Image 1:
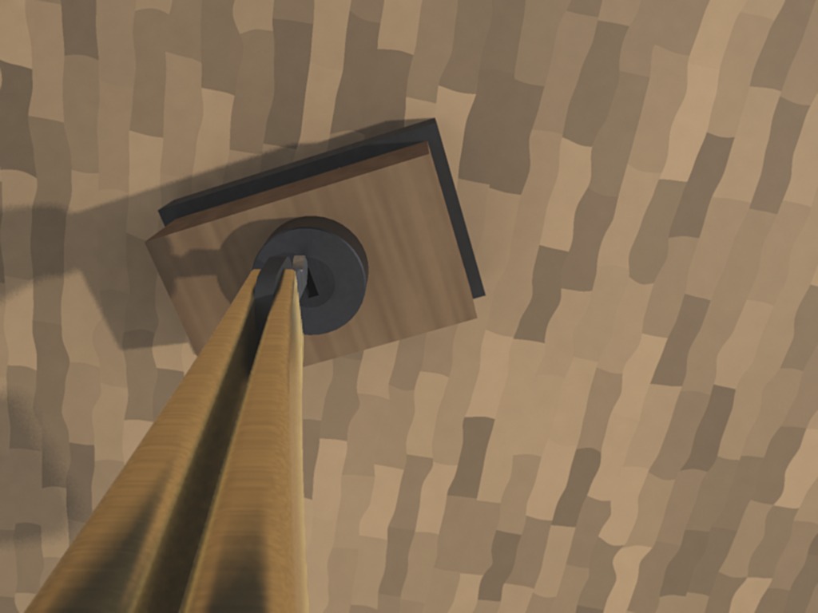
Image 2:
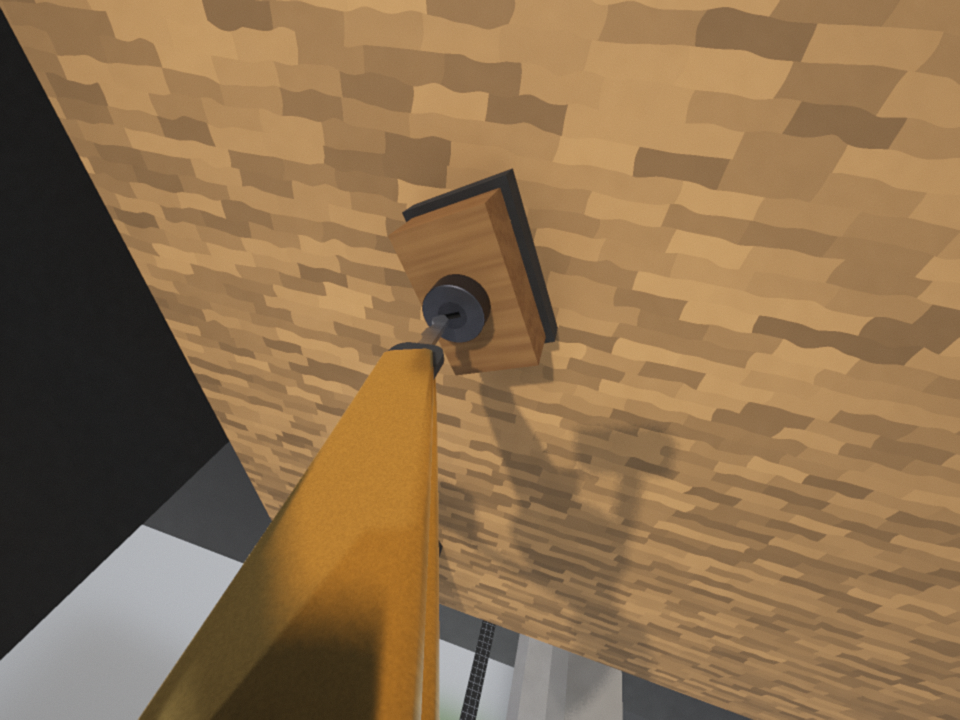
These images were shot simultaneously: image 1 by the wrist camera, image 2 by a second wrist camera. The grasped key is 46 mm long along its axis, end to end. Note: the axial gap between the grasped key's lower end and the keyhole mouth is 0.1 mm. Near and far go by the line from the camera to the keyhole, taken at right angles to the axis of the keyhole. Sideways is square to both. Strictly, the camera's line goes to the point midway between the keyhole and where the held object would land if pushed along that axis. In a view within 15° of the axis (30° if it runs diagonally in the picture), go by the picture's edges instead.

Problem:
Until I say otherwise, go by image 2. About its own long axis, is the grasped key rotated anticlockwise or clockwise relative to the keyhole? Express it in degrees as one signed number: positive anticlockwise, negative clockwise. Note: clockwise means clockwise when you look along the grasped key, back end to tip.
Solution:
-17.1
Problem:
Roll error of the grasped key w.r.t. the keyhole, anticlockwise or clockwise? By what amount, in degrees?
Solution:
clockwise, 17.1 degrees
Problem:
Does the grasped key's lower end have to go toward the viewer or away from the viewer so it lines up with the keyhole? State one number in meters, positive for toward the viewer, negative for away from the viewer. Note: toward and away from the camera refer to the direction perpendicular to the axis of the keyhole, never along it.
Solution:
0.0037
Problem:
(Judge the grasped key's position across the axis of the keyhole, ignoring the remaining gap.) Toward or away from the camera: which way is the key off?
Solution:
Away from the camera
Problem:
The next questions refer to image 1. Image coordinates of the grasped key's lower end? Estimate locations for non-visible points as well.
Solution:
(302, 266)
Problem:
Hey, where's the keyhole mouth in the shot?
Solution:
(308, 282)
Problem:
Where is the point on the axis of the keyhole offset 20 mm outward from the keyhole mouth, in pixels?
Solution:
(296, 311)
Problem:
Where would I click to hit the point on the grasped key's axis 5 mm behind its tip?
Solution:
(299, 272)
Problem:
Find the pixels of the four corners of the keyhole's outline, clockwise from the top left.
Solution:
(297, 270), (308, 267), (318, 295), (308, 298)
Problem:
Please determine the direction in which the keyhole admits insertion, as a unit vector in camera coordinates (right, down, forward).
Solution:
[0.00, -0.36, 0.93]
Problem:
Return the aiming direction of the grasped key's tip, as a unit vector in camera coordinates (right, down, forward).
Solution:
[0.00, -0.36, 0.93]
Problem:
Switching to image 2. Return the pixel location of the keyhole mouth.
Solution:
(452, 315)
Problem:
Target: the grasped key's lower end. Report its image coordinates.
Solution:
(443, 317)
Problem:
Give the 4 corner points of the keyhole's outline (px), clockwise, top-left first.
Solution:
(443, 314), (458, 311), (461, 317), (446, 320)
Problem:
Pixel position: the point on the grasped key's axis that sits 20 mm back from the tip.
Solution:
(425, 342)
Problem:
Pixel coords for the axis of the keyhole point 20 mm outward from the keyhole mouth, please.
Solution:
(435, 340)
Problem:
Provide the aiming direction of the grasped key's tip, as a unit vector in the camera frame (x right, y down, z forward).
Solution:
[0.27, -0.59, 0.76]
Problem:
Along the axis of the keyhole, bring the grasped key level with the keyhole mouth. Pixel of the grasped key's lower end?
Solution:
(443, 317)
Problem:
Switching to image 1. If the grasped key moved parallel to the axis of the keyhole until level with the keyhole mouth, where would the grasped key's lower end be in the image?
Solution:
(302, 265)
